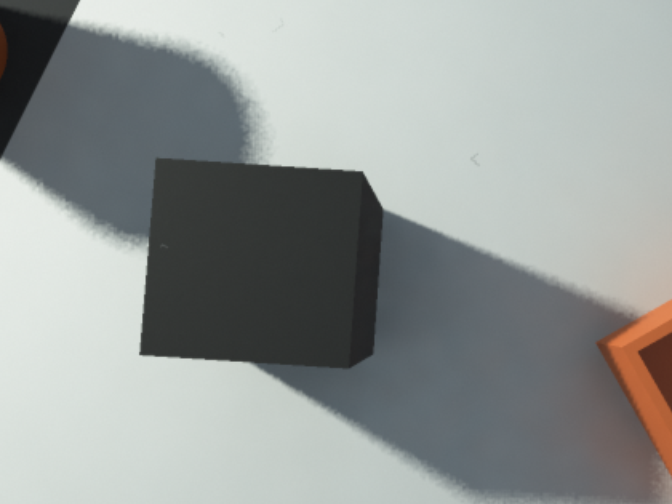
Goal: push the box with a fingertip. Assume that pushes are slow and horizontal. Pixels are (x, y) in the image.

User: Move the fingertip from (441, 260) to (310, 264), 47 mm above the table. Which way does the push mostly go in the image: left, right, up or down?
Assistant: left

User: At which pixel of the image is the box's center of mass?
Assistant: (280, 270)

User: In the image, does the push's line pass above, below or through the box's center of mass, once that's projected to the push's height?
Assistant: Through it

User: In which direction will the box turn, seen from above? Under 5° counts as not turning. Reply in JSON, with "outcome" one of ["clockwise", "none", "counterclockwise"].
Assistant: {"outcome": "none"}
